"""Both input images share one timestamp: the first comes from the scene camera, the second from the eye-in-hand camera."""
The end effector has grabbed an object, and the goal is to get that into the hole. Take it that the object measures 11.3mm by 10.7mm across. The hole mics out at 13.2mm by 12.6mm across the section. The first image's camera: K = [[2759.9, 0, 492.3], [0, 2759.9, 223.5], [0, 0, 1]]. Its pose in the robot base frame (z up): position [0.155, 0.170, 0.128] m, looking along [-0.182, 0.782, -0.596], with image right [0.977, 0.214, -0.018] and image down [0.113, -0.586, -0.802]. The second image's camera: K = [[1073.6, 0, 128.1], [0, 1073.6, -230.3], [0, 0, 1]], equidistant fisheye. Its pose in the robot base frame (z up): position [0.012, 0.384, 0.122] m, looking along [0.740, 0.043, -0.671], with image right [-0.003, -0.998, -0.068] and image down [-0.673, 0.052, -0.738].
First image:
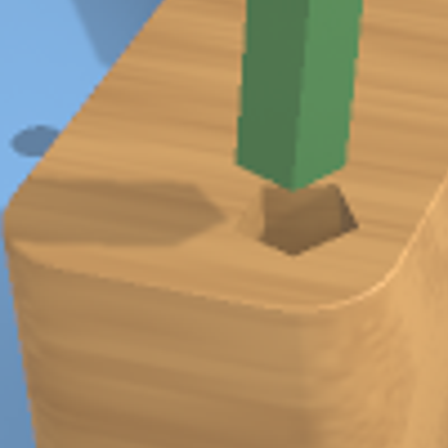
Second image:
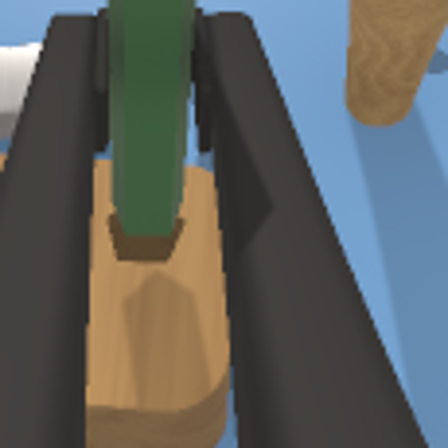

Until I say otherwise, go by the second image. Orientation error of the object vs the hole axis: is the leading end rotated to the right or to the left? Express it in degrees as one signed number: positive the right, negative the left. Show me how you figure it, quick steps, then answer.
Leading end at [147, 210]
30 mm back along its center line: [150, 92]
If it were straight, that would be at [135, 119]
The difference has a component of 18.7 px to the right
At about 7.42 px/mm, that's 18.7 / 7.42 = 2.5 mm
Its top leans asin(2.5 / 30) = 5° that way, so its leading end points to the left
Answer: -5

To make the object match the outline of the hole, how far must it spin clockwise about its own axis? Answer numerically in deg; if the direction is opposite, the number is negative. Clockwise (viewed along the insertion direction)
5

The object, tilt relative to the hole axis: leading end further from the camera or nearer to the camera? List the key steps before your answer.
Leading end at [147, 210]
30 mm back along its center line: [150, 92]
If it were straight, that would be at [135, 119]
The difference has a component of 27.1 px further from the camera
At about 6.33 px/mm, that's 27.1 / 6.33 = 4.3 mm
Its top leans asin(4.3 / 30) = 8° that way, so its leading end points nearer to the camera
Answer: nearer

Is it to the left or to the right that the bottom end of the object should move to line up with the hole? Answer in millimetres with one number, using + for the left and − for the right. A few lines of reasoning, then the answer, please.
Leading end at [147, 210], hole at [144, 231]
Gap along the axis ≈ 8.4 mm
Pushed straight in, it lands at [150, 230]
Its miss has a component of 5.2 px to the right
Scale that way ≈ 6.14 px/mm
Offset = 5.2 / 6.14 = 0.8 mm
Answer: 0.8
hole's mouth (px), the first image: [296, 216]
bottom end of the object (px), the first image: [289, 155]
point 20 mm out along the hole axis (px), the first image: [284, 56]
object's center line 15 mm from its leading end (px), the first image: [299, 41]
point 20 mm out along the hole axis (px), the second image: [137, 179]
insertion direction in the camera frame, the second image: [0.07, 0.74, 0.67]
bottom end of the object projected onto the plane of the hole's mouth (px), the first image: [294, 221]
